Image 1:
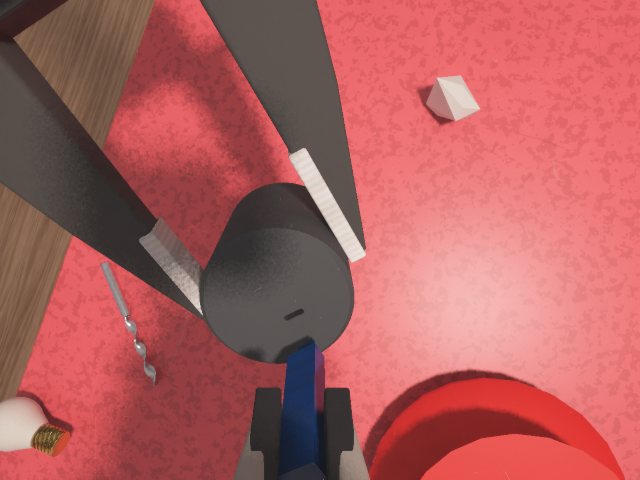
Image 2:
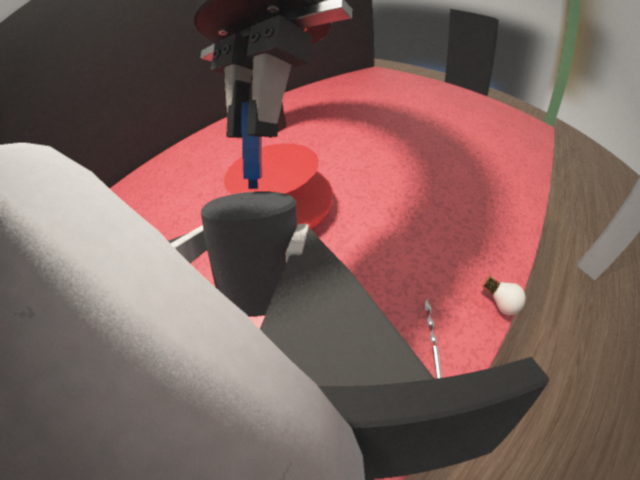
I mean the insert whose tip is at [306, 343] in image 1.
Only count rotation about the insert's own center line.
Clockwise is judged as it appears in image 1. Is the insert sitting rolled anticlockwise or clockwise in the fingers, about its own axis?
anticlockwise
